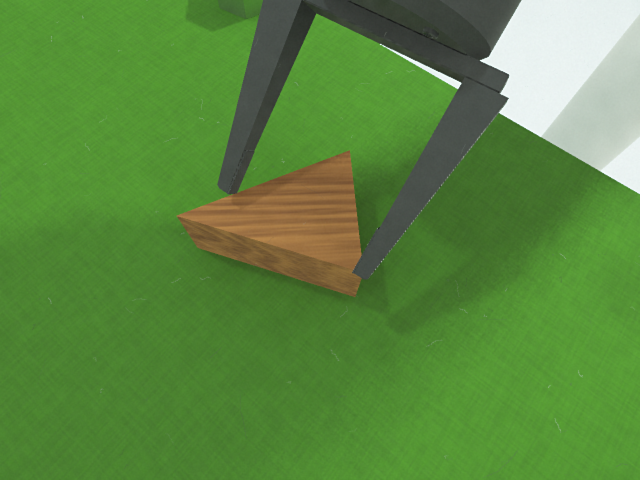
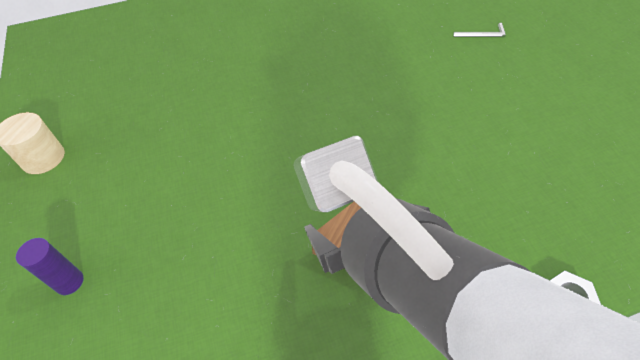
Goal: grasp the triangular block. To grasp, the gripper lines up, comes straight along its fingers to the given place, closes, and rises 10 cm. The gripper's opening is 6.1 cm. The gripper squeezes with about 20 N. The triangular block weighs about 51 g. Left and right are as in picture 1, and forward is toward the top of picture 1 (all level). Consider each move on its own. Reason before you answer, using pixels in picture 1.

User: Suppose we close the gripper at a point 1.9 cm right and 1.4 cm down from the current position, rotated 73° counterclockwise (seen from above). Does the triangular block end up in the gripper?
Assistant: Open fingertips: (279, 285) and (385, 207)
Their height above the table: 2.8 cm
Way in: clear.
The fingers overlap it by 1.6 cm from their tips.
They meet a corner or a slope.
That's too steep for friction to hold.
Answer: No

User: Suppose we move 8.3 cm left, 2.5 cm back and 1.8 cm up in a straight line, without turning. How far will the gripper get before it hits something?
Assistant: Path of the gripper's tip: (290, 230) to (41, 273)
Height above the table: 4.2 cm to 6.0 cm
Nothing is in the way.
Answer: All the way

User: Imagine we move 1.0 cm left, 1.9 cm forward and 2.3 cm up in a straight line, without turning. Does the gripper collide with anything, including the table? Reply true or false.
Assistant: Path of the gripper's tip: (290, 230) to (262, 158)
Height above the table: 4.2 cm to 6.6 cm
Nothing is in the way.
Answer: false

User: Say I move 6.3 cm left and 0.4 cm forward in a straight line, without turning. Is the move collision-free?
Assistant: Path of the gripper's tip: (290, 230) to (137, 222)
Height above the table: 4.2 cm to 4.2 cm
Nothing is in the way.
Answer: Yes
